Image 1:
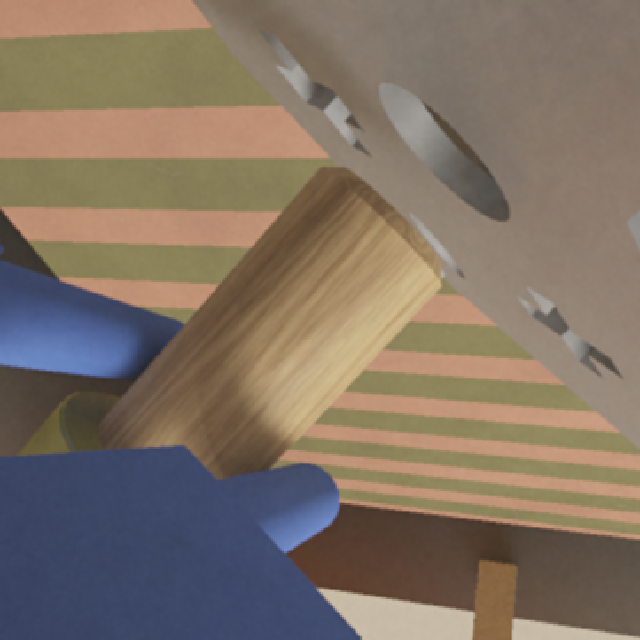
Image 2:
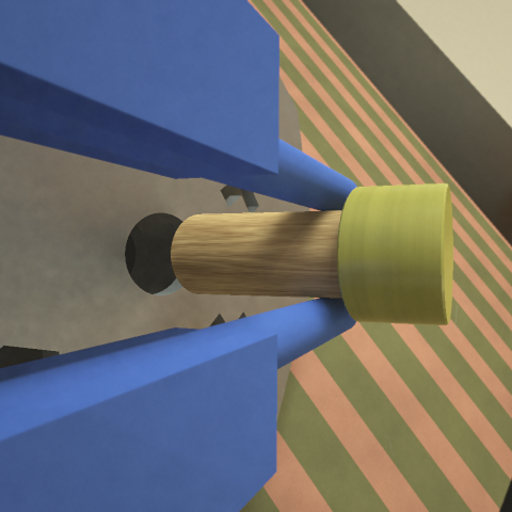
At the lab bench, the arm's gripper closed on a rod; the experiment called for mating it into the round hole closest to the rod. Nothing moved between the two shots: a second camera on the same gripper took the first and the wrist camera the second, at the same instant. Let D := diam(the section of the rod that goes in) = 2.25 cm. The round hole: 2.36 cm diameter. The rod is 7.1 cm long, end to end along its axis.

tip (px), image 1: [391, 217]
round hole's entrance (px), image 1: [443, 156]
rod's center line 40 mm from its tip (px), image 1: [200, 429]
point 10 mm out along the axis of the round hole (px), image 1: [389, 214]
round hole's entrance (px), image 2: [164, 254]
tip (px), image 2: [197, 254]
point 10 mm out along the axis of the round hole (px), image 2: [194, 254]
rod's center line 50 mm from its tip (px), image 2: [367, 254]
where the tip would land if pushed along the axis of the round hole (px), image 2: [168, 254]
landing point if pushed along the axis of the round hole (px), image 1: [444, 160]
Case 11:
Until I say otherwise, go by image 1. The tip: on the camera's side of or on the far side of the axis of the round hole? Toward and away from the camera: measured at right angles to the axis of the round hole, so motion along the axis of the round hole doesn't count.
far side
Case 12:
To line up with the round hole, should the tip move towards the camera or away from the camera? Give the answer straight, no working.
towards
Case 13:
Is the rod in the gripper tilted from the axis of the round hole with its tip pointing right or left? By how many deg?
left, 1 deg
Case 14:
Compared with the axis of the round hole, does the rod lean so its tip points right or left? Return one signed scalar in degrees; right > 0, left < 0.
-1
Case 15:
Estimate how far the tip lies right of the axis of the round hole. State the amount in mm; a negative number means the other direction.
0.4
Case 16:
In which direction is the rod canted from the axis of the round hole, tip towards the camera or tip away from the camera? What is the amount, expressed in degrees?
towards, 1 deg
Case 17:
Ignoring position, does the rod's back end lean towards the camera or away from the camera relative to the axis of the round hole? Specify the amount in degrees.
away, 1 deg
